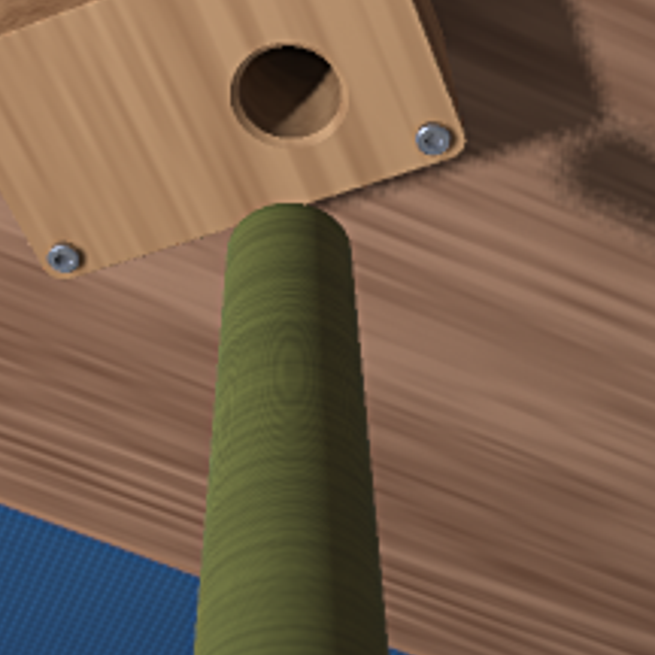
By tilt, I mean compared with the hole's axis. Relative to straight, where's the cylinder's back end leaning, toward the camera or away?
It's leaning away from the camera.
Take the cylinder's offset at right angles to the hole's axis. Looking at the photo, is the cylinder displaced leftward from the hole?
No
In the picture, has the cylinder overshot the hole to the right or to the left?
It has overshot to the right.
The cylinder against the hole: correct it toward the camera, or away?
toward the camera
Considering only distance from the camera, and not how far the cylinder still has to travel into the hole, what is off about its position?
It is too far from the camera
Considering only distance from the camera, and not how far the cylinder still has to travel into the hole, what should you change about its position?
Move it closer to the camera
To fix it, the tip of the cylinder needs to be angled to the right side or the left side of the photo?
It needs to be angled to the right side.
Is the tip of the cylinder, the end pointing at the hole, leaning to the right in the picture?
No
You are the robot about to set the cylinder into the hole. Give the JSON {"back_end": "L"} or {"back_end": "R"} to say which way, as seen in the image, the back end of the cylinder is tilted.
{"back_end": "R"}
